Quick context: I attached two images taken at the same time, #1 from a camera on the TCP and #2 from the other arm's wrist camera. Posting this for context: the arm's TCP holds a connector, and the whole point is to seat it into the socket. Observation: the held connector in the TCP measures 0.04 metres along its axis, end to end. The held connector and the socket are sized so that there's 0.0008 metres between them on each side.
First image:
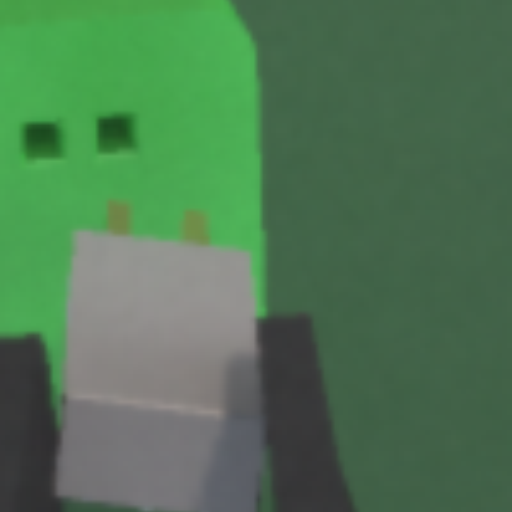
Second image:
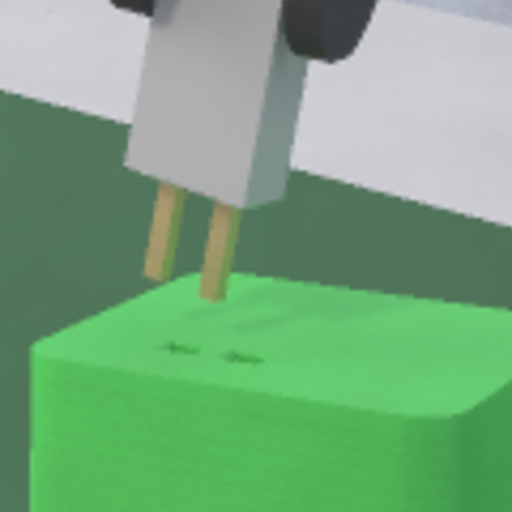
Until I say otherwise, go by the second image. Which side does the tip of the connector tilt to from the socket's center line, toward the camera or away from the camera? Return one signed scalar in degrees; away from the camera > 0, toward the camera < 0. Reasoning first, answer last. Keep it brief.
If it were straight, the connector would be seen about 77° from end-on
It's seen about 72° from end-on
Its tail end leans 77 - 72 = 5° toward the camera, so its tip points away from the camera
Answer: +5
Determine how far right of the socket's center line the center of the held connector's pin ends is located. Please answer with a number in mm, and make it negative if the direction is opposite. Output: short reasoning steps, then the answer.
Tip at (183, 287), socket at (214, 351)
Gap along the axis ≈ 5.5 mm
Pushed straight in, it lands at (183, 331)
Its miss has a component of 31.3 px left
Scale that way ≈ 8.47 px/mm
Offset = 31.3 / 8.47 = 3.7 mm
Answer: -3.7
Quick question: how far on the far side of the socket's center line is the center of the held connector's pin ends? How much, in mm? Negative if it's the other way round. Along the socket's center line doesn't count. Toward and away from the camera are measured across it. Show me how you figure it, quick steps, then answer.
The second image: tip at (183, 287), socket at (214, 351)
The first image: tip at (156, 217), socket at (79, 139)
Let g be the gap along the axis, d the offset away from the second image's camera, and s the offset to the right in the second image
s ≈ -3.7 mm
In the second image it looks 7.5 mm out along the axis: 0.97 g + 0.25 d = 7.5
In the first image it looks 9.6 mm out along the axis: 0.43 g + 0.89 d + 0.16 s = 9.6
Solving: g = 5.5 mm, d = 8.8 mm
Answer: +8.8
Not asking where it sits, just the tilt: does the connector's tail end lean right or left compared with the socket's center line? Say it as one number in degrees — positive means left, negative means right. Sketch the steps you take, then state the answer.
Tip at (183, 287)
30 mm back along its center line: (228, 47)
If it were straight, that would be at (188, 39)
The difference has a component of 40.0 px right
At about 8.47 px/mm, that's 40.0 / 8.47 = 4.7 mm
Its tail end leans asin(4.7 / 30) = 9° that way, so its tip points left
Answer: -9
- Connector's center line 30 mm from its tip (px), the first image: (158, 387)
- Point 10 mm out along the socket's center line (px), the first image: (93, 183)
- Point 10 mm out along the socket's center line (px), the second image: (215, 267)
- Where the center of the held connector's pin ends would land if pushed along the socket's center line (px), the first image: (146, 192)
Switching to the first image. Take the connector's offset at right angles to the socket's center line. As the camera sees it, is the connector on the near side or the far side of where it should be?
the far side
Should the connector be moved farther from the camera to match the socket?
No
